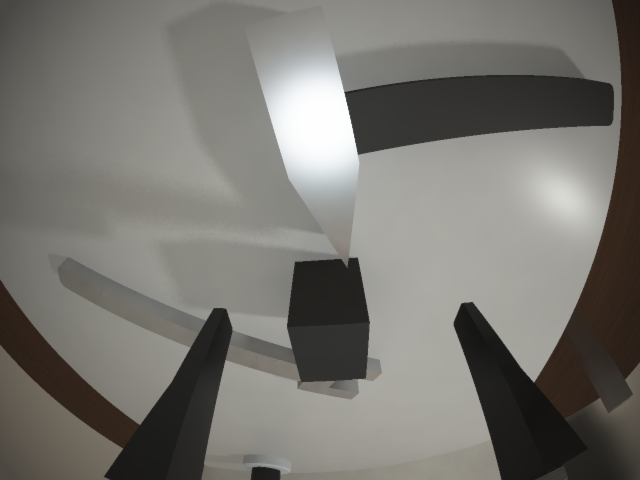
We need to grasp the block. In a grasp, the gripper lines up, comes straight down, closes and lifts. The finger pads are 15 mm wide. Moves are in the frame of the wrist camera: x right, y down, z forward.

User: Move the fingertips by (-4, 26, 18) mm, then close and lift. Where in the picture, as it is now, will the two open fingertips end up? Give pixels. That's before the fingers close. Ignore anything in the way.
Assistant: (235, 355) and (430, 351)

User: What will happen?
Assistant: The fingers miss it, and close on air.

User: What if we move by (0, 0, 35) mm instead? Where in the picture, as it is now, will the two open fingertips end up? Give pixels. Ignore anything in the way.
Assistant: (248, 301) and (429, 298)
